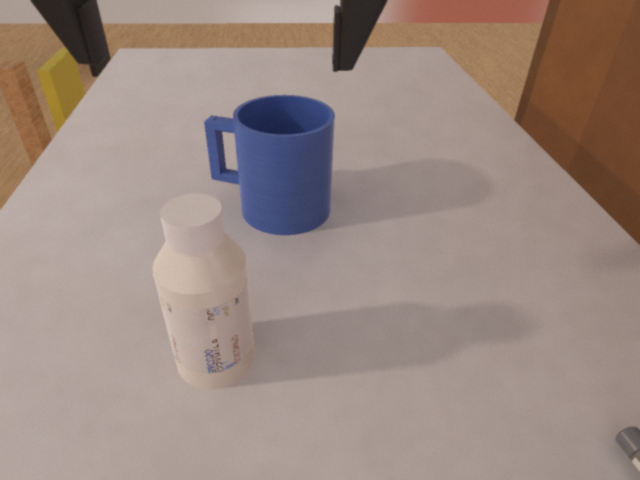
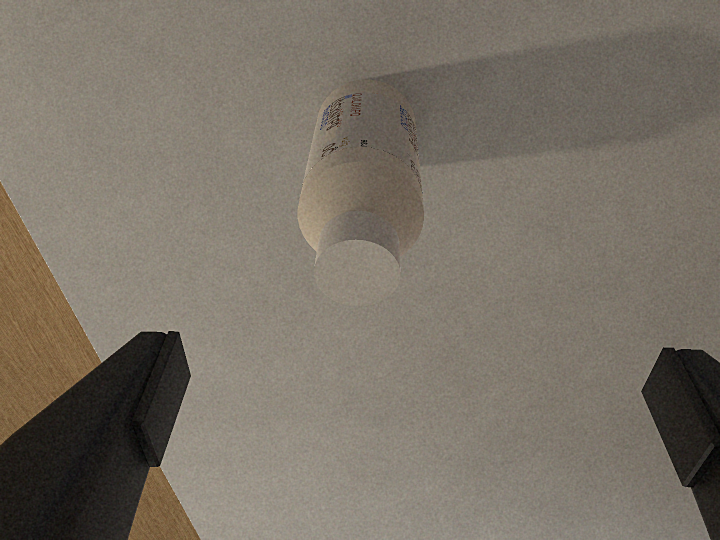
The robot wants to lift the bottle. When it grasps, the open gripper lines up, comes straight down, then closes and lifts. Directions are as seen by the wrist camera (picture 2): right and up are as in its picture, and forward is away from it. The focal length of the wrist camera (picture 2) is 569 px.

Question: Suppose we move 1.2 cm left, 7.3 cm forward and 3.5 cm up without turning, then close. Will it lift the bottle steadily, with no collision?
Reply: Yes
